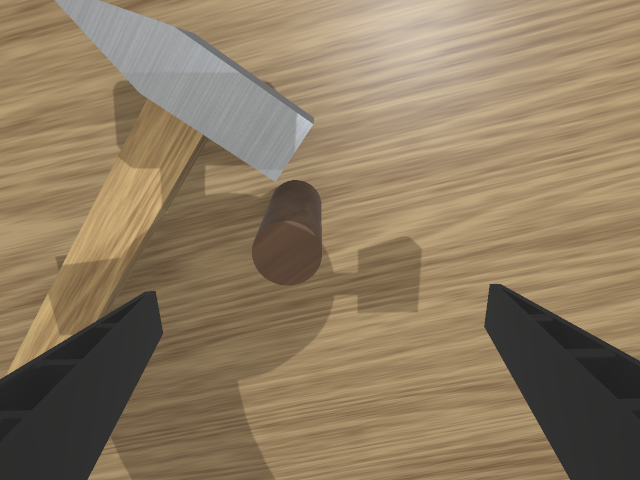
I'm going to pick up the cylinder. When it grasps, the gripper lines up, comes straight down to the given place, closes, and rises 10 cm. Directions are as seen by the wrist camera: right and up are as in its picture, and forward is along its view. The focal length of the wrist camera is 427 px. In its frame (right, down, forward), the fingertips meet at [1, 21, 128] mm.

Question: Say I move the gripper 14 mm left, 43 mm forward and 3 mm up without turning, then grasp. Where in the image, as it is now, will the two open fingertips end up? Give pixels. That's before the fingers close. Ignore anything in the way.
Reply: [165, 286] and [410, 281]

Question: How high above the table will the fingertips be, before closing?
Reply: 26 mm

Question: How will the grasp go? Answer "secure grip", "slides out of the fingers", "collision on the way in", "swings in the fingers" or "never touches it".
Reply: never touches it
